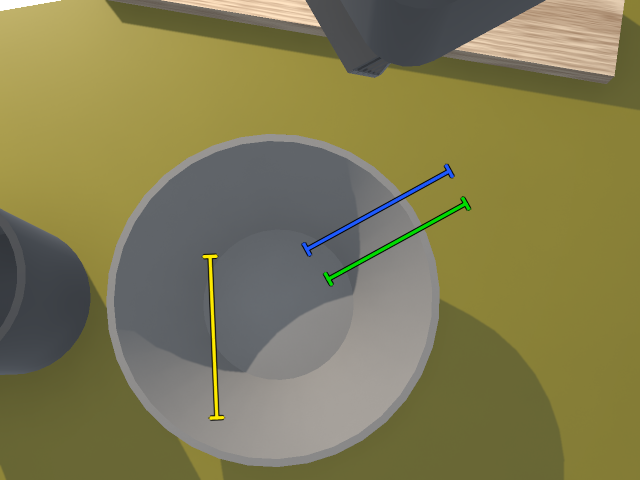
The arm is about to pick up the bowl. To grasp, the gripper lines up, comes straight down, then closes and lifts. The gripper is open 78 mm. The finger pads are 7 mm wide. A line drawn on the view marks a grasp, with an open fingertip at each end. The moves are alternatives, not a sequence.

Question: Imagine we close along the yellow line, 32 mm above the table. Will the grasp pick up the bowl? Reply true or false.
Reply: false

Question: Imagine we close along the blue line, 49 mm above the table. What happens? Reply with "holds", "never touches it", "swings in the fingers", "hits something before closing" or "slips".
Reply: swings in the fingers
